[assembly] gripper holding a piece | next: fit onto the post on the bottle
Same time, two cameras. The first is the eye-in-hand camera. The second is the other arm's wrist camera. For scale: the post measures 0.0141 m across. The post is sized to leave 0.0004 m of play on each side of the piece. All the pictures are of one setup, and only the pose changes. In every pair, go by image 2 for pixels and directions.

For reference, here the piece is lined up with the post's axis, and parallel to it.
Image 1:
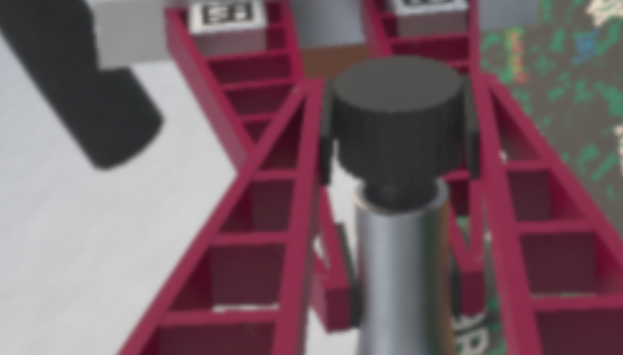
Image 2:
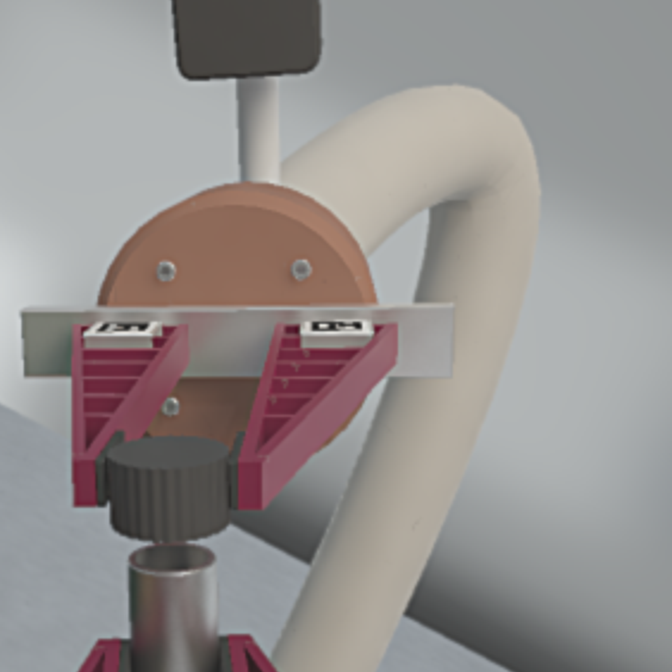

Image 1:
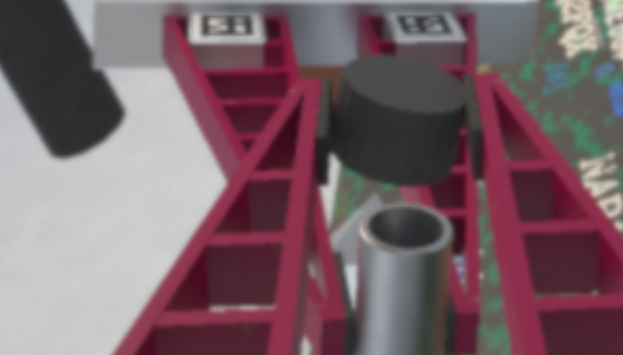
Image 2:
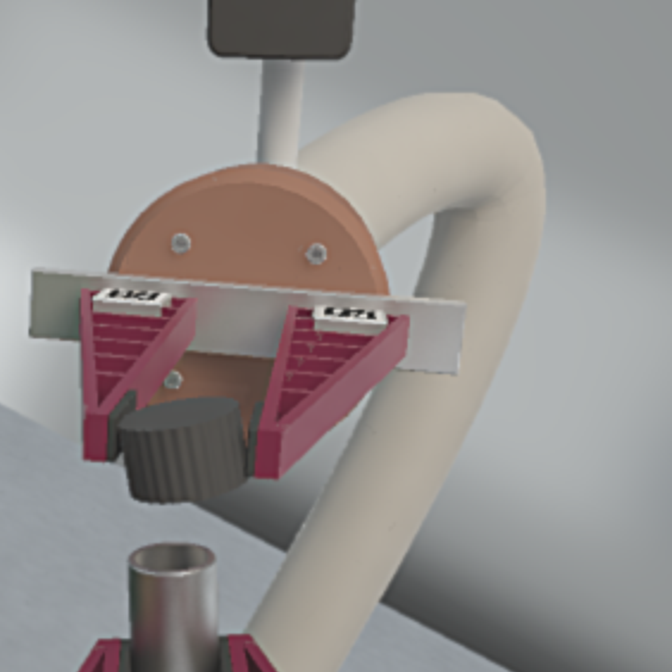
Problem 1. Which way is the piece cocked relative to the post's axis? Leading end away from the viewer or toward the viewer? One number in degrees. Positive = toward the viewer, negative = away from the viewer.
1
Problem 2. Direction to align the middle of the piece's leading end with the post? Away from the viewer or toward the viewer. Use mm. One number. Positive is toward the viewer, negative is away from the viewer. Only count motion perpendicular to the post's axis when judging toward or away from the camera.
-0.2
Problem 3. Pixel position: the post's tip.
(171, 557)
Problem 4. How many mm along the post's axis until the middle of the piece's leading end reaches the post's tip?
11.9 mm

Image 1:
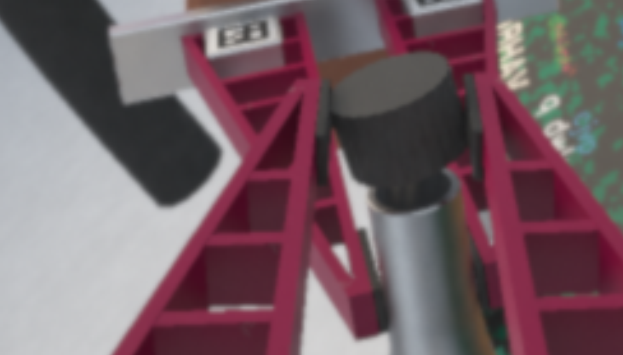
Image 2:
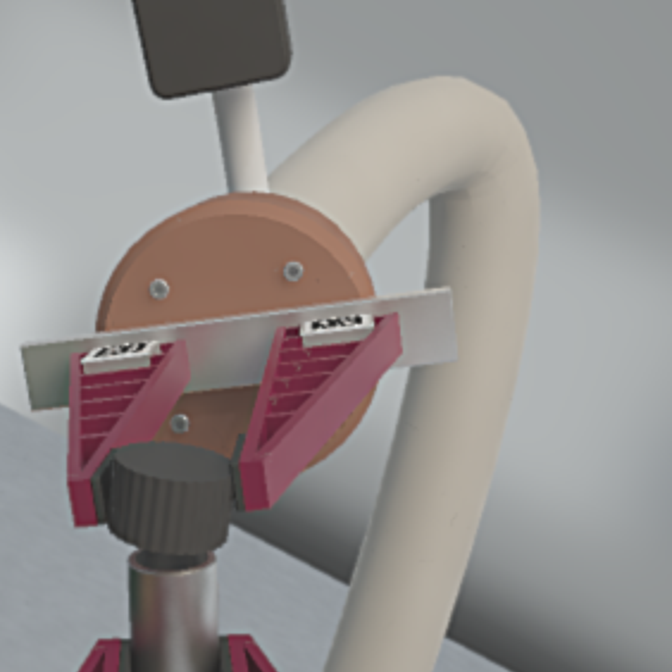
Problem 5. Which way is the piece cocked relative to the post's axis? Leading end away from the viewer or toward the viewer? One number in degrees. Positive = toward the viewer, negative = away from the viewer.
-2
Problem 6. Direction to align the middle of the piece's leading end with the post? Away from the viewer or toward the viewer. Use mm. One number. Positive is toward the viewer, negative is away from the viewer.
-1.4
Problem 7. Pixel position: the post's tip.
(171, 557)
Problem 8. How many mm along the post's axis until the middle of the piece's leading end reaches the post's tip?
4.9 mm

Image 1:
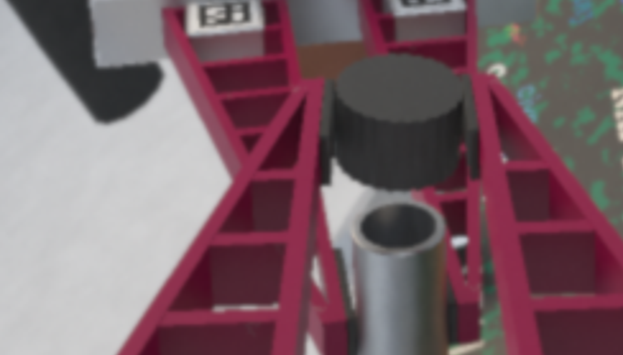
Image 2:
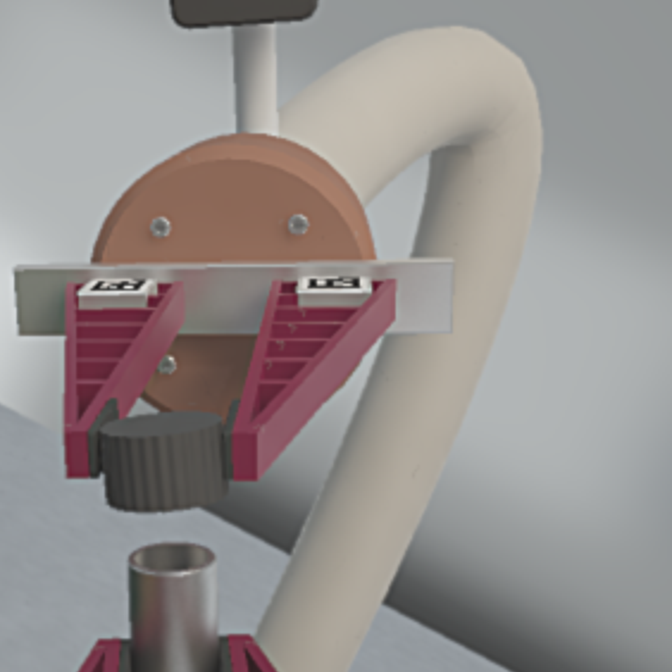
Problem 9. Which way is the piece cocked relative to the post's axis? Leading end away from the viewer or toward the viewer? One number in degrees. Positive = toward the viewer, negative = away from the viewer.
4
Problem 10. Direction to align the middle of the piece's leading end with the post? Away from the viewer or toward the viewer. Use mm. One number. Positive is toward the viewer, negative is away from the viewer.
-2.1
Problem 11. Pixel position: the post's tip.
(171, 557)
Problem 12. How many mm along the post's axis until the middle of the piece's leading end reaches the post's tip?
10.7 mm
